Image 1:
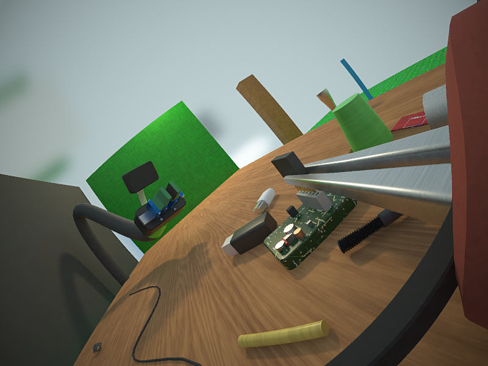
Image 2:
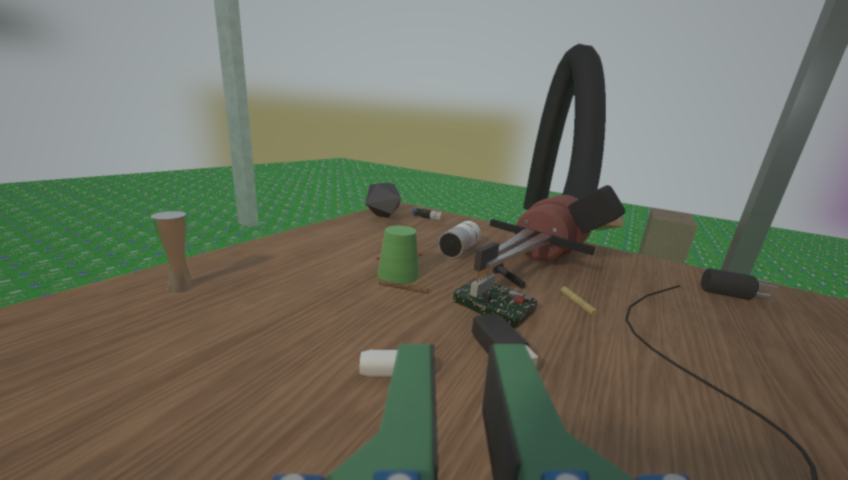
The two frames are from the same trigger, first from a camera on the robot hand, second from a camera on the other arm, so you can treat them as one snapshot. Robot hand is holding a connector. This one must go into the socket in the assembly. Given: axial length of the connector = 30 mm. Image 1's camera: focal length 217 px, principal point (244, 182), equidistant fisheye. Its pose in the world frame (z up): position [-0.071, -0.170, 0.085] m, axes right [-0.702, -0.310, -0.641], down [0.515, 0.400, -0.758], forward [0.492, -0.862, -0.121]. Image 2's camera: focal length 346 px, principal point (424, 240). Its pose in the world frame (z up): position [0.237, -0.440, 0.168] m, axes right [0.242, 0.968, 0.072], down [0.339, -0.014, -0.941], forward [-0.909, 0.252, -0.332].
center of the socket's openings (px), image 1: (308, 192)
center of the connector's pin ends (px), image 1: (306, 191)
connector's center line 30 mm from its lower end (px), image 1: (281, 156)
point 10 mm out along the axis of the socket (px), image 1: (299, 181)
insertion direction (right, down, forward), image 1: [0.64, 0.76, 0.12]
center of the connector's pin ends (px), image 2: (484, 277)
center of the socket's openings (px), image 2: (483, 278)
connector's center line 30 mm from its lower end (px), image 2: (488, 246)
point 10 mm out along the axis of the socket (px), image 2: (485, 268)
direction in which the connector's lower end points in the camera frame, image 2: [-0.06, 0.95, 0.32]
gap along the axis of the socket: 1.5 mm
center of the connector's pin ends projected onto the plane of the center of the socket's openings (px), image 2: (484, 278)
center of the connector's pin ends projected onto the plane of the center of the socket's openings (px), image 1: (308, 192)
